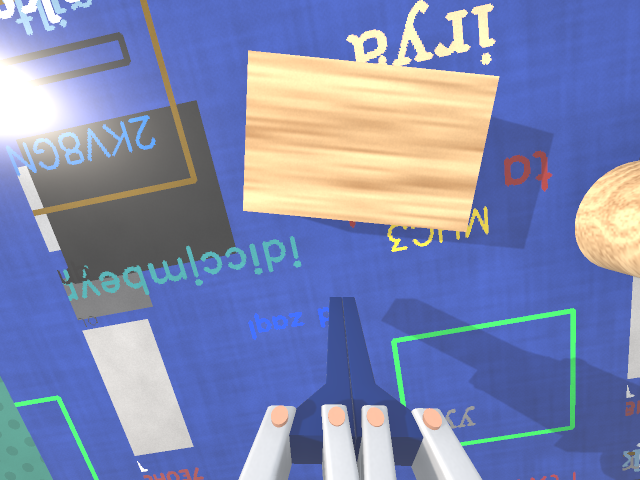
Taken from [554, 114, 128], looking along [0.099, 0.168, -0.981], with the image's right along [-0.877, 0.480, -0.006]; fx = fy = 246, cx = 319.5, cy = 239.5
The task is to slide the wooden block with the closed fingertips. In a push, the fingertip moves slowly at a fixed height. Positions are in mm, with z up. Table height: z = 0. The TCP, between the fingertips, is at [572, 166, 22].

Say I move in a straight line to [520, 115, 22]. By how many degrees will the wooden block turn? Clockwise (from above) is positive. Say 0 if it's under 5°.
-26

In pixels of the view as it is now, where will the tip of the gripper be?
[396, 152]

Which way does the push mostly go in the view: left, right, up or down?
up
